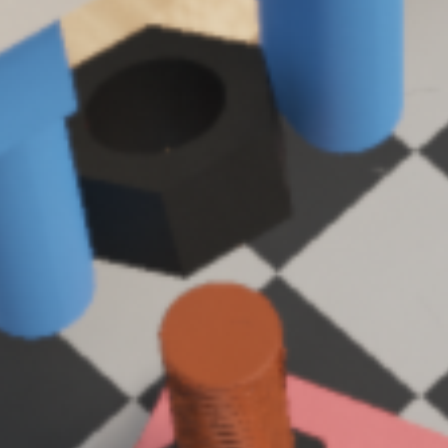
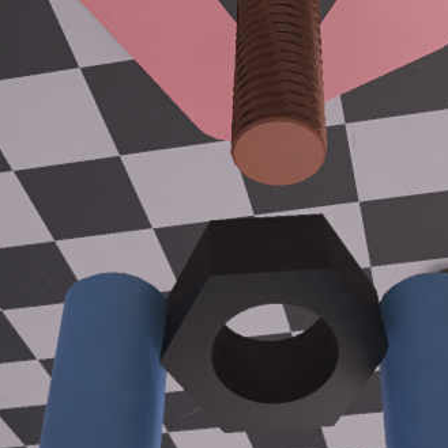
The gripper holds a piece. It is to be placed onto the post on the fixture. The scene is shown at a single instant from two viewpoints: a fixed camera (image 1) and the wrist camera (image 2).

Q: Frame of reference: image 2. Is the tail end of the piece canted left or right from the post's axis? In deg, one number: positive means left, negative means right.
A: -3

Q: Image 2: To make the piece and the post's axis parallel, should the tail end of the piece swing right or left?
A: left

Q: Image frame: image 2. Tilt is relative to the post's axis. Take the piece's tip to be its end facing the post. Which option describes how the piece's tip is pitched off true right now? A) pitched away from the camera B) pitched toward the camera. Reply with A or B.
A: A

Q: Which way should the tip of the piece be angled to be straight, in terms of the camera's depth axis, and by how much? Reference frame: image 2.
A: Toward the camera, 18°

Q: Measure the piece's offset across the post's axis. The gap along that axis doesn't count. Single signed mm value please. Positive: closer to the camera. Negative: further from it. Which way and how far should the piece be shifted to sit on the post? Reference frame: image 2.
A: -3.1

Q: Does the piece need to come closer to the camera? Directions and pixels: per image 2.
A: No.
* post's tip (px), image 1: (219, 333)
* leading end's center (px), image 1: (179, 194)
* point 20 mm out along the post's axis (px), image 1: (209, 254)
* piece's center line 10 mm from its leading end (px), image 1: (161, 129)
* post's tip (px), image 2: (278, 154)
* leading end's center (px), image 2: (270, 294)
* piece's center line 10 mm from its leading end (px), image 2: (274, 338)
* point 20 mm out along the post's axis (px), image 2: (279, 249)
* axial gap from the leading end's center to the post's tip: 3.08 cm
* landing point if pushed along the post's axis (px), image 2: (270, 141)
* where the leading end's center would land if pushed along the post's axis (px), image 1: (197, 320)

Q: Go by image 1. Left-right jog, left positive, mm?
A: -2.5 mm

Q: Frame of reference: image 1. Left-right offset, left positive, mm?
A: 2.5 mm
